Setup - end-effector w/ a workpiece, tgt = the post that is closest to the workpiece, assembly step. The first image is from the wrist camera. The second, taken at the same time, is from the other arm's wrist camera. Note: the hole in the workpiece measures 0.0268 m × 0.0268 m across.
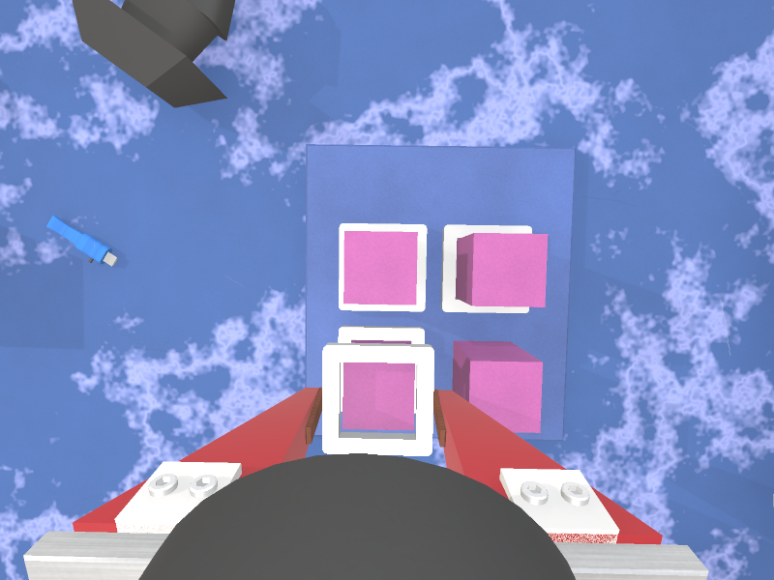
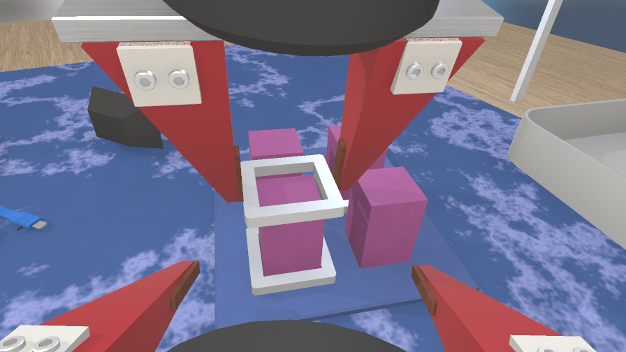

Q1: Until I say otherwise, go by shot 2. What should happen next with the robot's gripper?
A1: It's lined up and straight, so push it straight on.
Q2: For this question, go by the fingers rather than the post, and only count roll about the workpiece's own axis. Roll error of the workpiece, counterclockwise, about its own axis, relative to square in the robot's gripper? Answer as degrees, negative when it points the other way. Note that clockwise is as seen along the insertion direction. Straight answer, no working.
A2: 0
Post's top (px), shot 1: (378, 394)
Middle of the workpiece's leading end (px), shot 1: (378, 396)
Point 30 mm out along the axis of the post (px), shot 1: (375, 427)
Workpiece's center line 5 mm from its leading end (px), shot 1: (377, 400)
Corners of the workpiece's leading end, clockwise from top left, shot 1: (325, 342), (433, 344), (430, 449), (324, 446)
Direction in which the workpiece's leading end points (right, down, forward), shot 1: [0.02, -0.06, 1.00]
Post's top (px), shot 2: (289, 195)
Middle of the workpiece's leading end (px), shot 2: (289, 192)
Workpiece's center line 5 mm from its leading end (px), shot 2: (289, 182)
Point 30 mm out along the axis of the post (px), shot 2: (289, 132)
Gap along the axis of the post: 1.5 mm
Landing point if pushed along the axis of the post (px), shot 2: (289, 195)
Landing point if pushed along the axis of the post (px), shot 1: (378, 394)
